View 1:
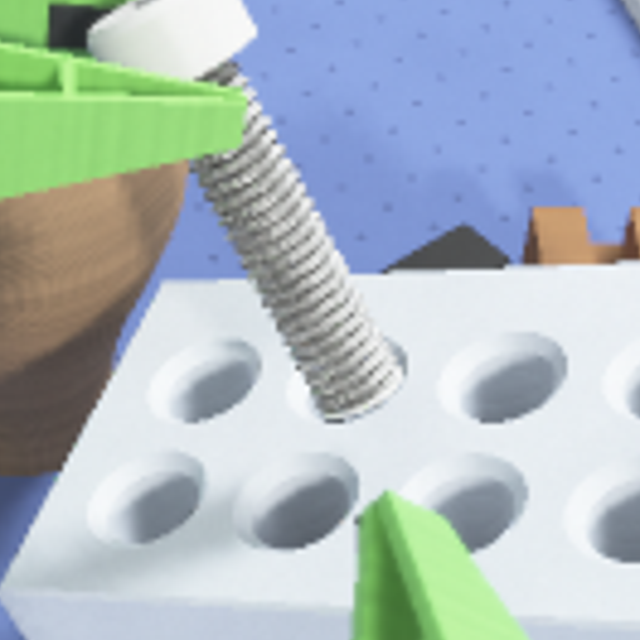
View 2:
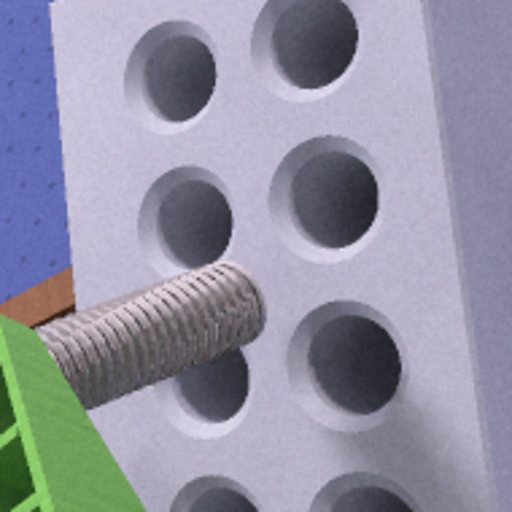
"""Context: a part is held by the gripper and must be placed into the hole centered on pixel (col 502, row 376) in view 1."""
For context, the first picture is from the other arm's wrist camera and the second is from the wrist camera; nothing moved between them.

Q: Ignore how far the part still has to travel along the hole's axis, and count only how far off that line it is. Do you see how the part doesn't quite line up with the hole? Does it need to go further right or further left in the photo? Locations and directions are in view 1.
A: It needs to go further right.

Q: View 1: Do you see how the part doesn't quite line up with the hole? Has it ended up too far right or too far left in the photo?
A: It's ended up too far left.

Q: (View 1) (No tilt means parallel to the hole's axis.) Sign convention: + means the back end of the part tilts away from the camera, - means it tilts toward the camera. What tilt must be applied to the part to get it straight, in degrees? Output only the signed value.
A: -20

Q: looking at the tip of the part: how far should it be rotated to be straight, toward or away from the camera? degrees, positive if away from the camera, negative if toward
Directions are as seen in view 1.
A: +20°

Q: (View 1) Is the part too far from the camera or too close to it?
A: Too close to the camera, by 4.3 mm.

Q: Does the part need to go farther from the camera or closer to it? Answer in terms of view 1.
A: Farther from the camera, by 4.3 mm.

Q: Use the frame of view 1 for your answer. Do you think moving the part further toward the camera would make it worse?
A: Yes

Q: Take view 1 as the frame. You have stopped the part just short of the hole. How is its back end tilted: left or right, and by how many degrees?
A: Left, 5°

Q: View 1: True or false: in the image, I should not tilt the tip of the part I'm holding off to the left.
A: False
